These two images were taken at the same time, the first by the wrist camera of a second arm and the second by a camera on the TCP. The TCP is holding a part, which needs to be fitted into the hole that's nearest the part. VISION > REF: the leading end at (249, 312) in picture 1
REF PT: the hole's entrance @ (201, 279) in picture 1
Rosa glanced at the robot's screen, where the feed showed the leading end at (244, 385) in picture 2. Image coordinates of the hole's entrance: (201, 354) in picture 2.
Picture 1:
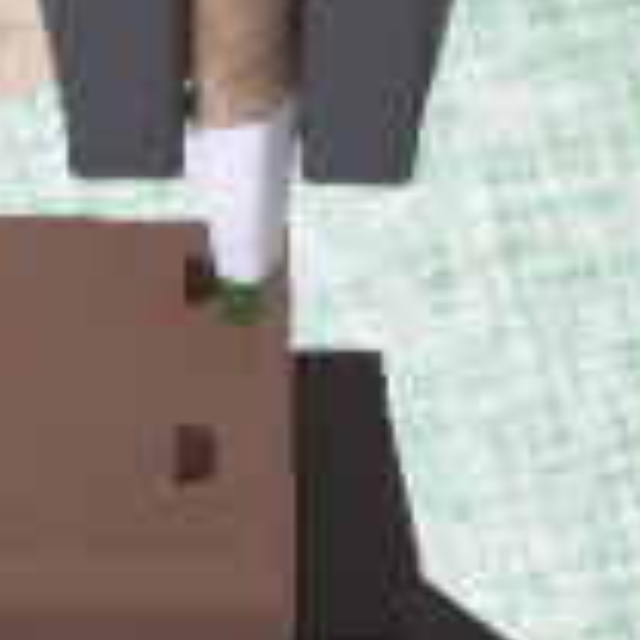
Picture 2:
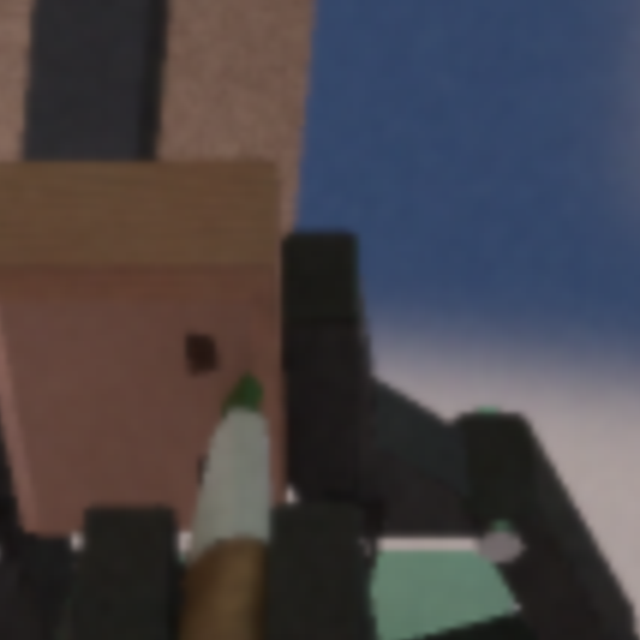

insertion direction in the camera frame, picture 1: [-0.01, 0.75, 0.67]
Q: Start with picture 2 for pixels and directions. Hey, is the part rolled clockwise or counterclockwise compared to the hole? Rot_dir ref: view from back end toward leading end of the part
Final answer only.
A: clockwise
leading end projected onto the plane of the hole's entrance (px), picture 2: (244, 382)
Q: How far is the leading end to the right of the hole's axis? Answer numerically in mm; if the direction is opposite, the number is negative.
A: +3.7
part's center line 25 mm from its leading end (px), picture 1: (245, 22)
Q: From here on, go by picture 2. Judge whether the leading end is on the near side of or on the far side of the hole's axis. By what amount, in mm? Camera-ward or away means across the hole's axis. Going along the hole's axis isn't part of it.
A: far side, 3.0 mm
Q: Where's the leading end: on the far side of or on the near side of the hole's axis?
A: far side
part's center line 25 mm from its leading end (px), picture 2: (223, 623)
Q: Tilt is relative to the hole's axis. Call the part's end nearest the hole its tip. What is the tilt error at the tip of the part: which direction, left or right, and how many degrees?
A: Right, 1.8°
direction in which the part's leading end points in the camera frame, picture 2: [0.03, -0.64, 0.77]
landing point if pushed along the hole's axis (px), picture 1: (249, 316)
